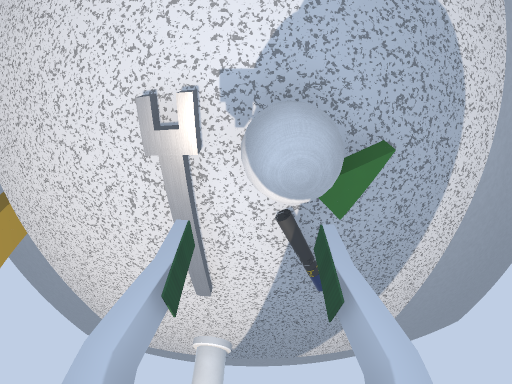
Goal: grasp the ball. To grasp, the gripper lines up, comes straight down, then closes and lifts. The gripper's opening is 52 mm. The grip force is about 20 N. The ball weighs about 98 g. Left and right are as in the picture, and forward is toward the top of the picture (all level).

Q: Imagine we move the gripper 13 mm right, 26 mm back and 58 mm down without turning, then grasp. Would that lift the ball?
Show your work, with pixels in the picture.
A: Open fingertips: (238, 203) and (312, 205)
Their height above the table: 45 mm
Way in: clear.
The fingers overlap it by 8 mm from their tips.
They only catch its edge, so the first finger pushes it aside.
Answer: No
